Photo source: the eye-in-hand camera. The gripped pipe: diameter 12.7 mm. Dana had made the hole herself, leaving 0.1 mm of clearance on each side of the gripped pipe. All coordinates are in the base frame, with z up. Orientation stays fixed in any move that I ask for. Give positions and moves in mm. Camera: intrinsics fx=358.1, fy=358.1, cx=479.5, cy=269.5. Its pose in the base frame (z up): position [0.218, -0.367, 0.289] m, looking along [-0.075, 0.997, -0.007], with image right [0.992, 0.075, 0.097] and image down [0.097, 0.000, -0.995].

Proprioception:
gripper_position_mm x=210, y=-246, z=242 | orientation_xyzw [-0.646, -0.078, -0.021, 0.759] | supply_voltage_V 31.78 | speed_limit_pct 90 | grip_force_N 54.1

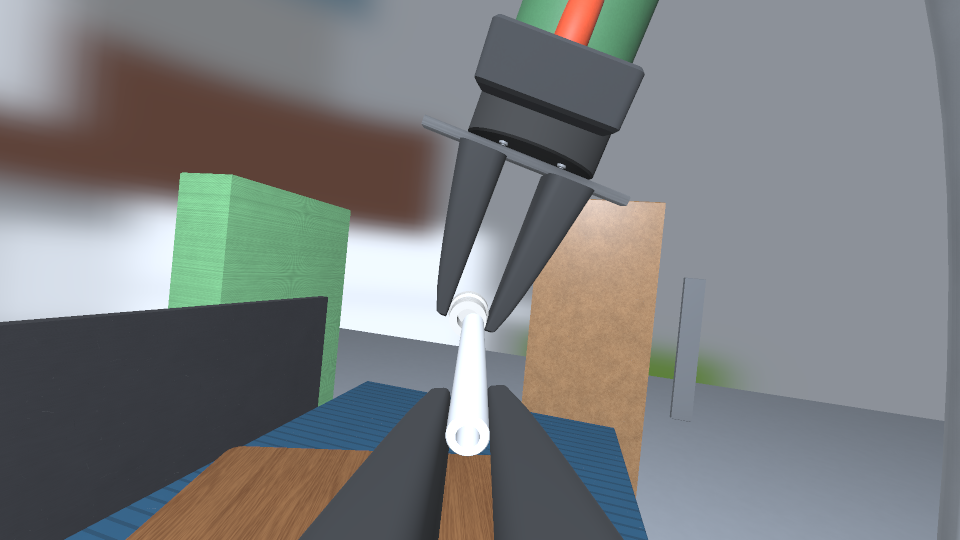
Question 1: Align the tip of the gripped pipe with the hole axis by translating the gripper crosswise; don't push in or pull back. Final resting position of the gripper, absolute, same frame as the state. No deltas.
x=207, y=-247, z=244
